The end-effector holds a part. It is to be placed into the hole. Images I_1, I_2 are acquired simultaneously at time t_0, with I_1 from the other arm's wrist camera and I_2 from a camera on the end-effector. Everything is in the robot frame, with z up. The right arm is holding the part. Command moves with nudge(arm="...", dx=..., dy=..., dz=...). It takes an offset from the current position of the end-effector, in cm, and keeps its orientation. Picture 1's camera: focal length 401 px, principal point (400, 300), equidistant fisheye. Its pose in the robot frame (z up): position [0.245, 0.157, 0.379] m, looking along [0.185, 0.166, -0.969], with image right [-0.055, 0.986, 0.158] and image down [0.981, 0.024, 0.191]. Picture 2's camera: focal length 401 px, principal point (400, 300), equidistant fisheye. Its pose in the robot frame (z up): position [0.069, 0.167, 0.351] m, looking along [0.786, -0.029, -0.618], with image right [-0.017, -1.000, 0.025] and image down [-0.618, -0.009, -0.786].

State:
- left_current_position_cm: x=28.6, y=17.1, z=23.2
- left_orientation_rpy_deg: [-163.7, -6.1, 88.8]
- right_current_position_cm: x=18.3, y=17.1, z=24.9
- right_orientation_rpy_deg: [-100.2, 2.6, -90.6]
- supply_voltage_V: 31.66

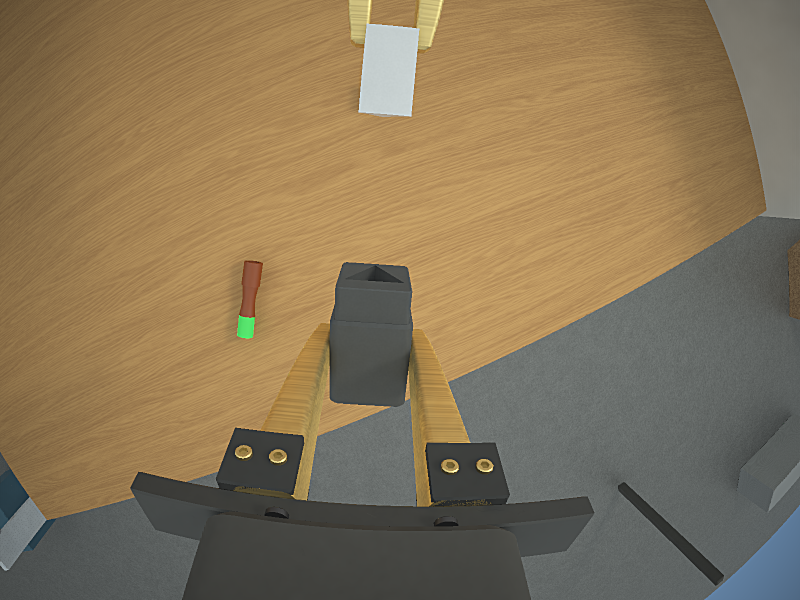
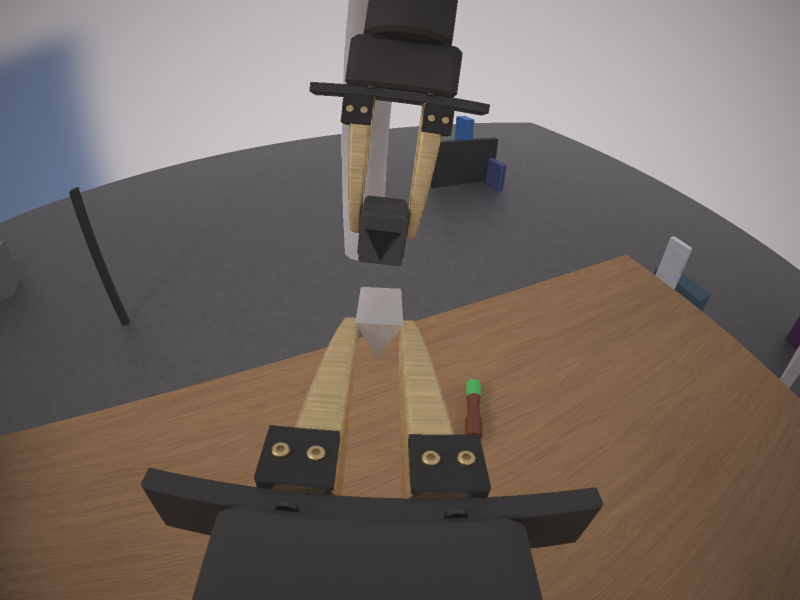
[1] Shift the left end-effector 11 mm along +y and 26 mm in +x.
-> nudge(arm="left", dx=2.6, dy=1.1, dz=0.0)

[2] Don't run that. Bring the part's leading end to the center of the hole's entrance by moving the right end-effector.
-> nudge(arm="right", dx=5.6, dy=0.0, dz=-0.3)
